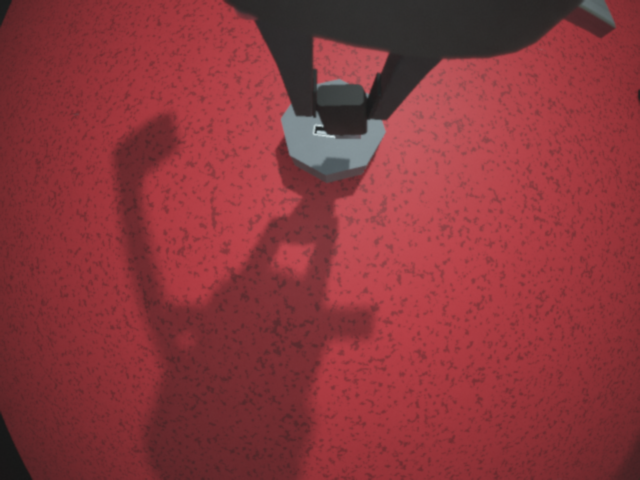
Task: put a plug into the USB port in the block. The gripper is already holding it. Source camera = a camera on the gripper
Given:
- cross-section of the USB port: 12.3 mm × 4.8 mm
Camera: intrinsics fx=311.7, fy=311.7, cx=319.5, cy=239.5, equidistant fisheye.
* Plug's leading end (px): (348, 134)
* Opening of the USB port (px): (326, 131)
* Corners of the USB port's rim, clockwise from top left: (315, 125), (338, 128), (337, 136), (313, 133)
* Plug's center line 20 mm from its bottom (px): (344, 118)
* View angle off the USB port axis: 20.0°
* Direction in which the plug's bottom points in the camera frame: [0.15, 0.01, 0.99]
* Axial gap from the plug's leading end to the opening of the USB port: 16.7 mm
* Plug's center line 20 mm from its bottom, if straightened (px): (350, 118)
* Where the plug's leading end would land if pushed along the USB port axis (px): (346, 145)

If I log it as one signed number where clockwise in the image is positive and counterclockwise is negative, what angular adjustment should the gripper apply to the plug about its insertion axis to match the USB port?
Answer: 6.7°

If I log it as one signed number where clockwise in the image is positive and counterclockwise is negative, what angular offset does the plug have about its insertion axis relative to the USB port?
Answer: -6.7°

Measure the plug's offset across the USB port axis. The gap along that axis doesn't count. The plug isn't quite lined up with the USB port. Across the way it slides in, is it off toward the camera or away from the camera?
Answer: toward

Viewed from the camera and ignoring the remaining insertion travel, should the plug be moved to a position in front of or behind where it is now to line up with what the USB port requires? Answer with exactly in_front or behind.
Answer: behind

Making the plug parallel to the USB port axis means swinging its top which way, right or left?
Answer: Right

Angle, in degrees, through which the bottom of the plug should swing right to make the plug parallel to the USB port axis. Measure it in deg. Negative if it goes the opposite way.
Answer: -6.4
